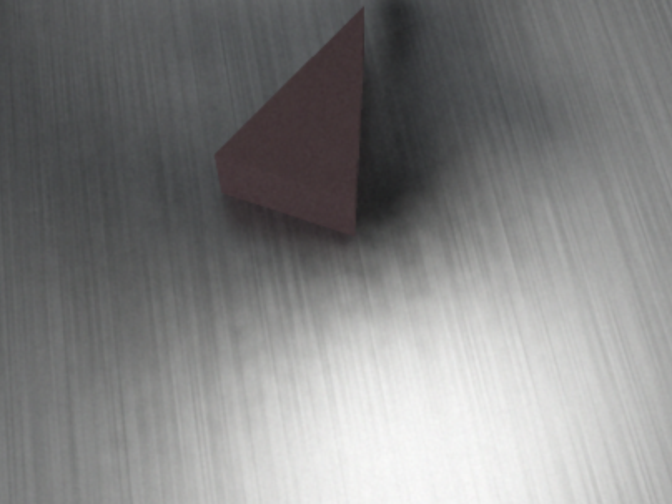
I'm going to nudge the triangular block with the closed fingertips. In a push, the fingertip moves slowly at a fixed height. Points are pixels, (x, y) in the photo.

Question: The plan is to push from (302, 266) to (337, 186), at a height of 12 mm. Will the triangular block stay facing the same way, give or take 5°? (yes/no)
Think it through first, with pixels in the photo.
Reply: In the photo, it goes mostly up.
The center of mass is at (313, 136). Projected to the push's height, it's at (312, 129).
The push's line passes right of the center of mass.
Pushing up, right of the center of mass, turns it counterclockwise.
Answer: no
